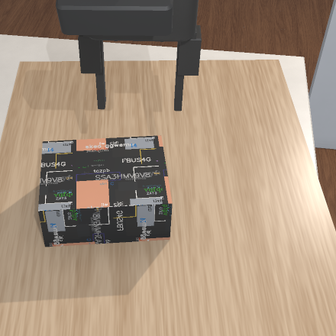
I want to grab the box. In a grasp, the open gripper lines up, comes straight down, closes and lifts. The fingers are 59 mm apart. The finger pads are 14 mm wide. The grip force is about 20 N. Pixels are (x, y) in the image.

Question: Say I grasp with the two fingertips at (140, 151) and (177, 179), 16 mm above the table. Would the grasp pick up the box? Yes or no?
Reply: No
